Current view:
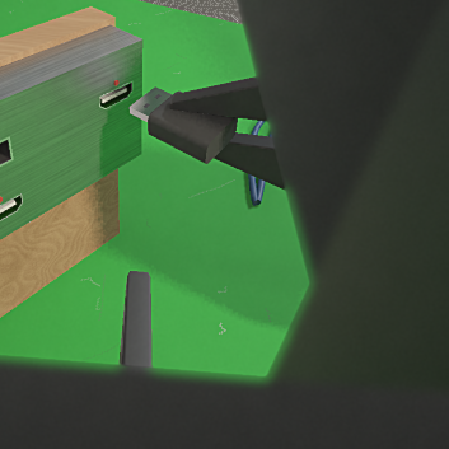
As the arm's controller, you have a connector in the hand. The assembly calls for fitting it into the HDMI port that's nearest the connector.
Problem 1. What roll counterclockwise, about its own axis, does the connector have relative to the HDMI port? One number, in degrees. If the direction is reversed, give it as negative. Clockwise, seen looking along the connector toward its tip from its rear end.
5

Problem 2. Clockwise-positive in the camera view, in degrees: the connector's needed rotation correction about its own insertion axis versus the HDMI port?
5°

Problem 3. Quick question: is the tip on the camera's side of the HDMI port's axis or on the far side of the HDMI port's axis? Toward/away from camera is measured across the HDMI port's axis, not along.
Far side

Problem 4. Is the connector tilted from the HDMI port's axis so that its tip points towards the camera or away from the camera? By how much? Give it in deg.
Towards, 7 deg

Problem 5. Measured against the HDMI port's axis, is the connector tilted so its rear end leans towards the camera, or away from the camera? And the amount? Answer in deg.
Away, 7 deg
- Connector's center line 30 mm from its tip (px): (217,138)
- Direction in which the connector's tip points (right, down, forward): [-0.79, -0.40, 0.46]
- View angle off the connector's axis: 61 deg
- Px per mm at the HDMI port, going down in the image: 2.9
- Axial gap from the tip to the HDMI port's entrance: 8.2 mm
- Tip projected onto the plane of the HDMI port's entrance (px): (125,92)
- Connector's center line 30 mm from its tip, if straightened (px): (211,139)
